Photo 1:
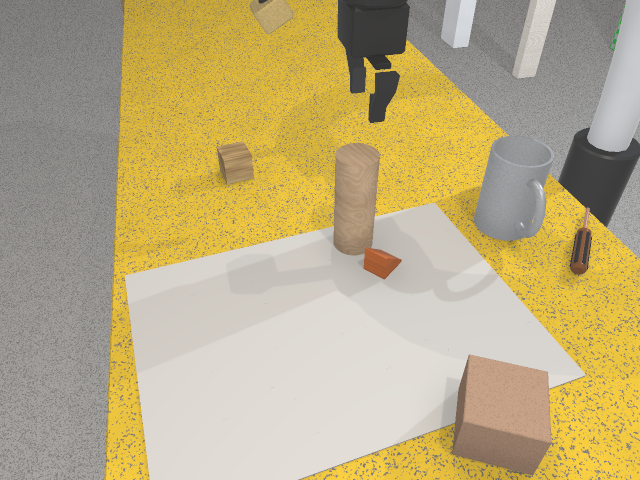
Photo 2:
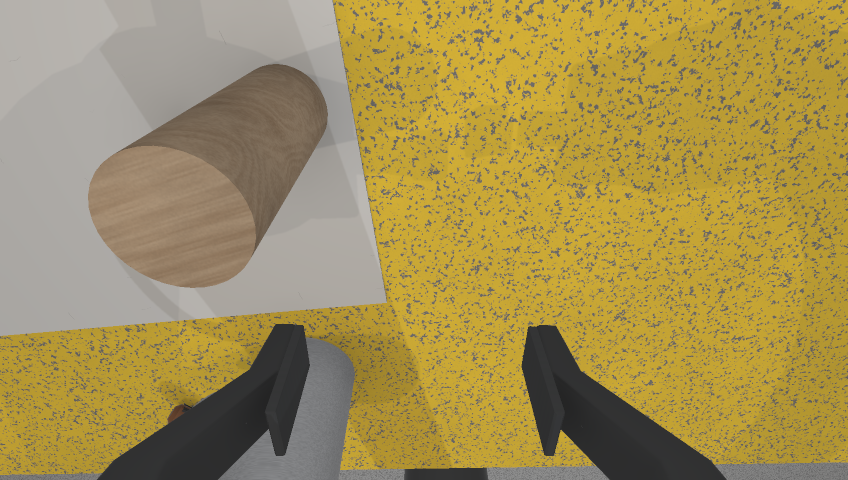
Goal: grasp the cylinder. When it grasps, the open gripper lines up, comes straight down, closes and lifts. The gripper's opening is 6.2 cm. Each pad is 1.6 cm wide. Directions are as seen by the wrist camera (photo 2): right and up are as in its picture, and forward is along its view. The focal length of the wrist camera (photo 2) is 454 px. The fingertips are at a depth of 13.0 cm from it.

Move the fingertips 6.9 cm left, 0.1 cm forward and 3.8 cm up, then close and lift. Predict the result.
It's held firmly, and lifts cleanly.

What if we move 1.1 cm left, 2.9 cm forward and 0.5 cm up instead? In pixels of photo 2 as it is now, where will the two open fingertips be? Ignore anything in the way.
(297, 311) and (475, 312)

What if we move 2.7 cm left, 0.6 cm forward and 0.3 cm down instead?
(220, 351) and (428, 352)

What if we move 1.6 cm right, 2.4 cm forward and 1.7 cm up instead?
(373, 278) and (556, 279)

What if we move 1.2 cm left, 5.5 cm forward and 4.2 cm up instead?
(313, 210) and (465, 211)

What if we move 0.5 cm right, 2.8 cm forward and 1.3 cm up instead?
(341, 290) and (519, 291)

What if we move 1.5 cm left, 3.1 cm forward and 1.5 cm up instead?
(287, 282) and (462, 283)

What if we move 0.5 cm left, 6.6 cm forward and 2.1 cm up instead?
(334, 261) and (478, 262)
